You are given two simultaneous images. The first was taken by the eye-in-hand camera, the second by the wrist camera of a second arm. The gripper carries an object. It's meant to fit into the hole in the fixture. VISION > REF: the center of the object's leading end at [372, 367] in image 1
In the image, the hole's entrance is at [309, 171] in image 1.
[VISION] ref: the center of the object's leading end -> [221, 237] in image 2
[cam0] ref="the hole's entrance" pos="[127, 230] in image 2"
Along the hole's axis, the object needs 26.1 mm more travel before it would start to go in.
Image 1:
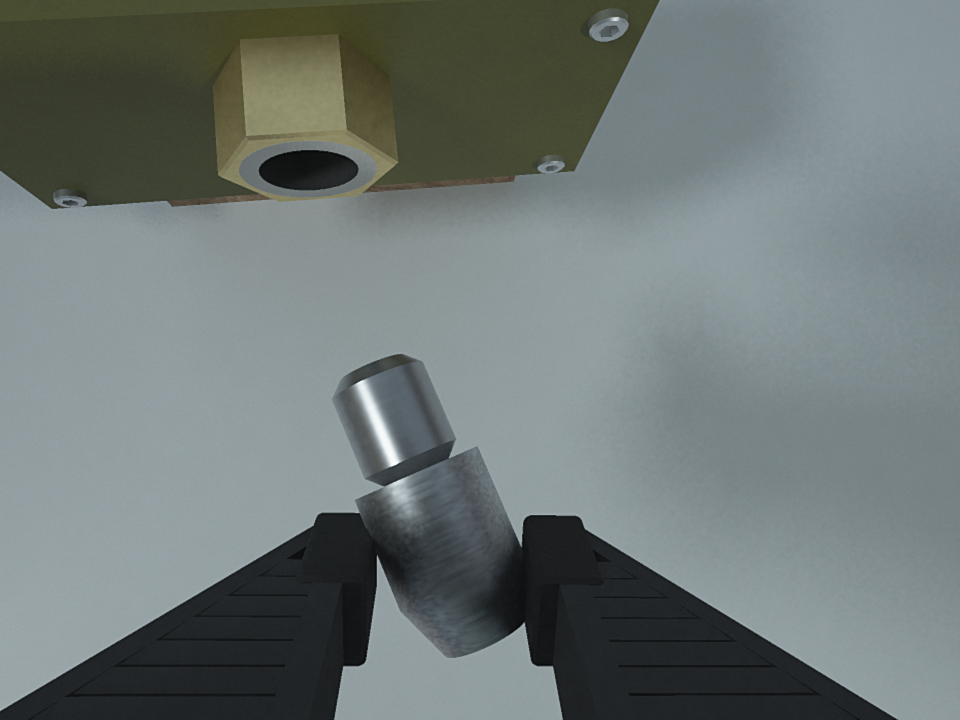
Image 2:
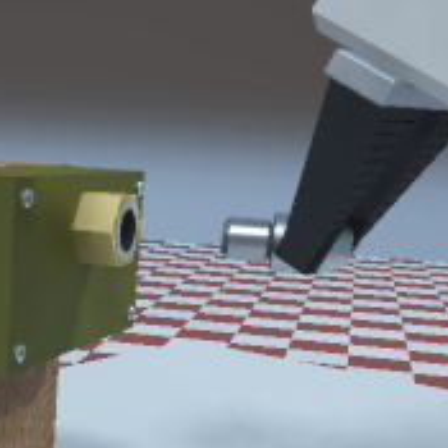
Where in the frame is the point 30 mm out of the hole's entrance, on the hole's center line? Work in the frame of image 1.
[327, 403]

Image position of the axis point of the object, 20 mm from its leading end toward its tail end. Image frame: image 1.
[436, 518]

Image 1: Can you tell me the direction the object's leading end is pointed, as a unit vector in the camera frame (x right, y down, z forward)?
[-0.40, -0.91, 0.11]

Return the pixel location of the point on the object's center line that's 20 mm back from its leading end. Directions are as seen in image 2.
[294, 243]

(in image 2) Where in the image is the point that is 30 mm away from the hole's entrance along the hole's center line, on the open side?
[229, 239]

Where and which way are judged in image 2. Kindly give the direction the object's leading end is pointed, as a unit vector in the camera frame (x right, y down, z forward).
[-0.99, -0.09, 0.14]

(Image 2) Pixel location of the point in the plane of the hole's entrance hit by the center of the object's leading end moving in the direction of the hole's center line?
[134, 229]

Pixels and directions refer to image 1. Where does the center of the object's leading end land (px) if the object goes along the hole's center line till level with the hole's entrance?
[354, 168]

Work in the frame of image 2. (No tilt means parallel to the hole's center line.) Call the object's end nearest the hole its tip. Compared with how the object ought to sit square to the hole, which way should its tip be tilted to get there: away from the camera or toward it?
Away from the camera

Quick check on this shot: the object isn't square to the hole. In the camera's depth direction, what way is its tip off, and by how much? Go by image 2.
Toward the camera, 17.4°

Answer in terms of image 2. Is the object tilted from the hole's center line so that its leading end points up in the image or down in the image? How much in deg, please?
1.0 degrees down

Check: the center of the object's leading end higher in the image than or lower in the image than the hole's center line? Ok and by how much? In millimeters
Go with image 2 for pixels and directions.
0.3 mm higher

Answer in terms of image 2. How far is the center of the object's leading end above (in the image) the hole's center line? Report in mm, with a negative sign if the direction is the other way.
0.3

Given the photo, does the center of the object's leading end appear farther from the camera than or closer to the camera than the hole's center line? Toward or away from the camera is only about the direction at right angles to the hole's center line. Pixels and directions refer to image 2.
Farther

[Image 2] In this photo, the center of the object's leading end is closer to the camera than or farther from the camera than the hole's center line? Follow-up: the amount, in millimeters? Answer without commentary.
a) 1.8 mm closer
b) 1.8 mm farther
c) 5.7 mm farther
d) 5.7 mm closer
c
